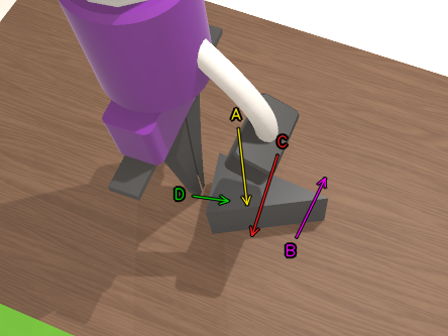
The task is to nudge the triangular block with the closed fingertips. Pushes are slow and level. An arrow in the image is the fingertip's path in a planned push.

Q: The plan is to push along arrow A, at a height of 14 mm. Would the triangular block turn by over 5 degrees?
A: Yes.
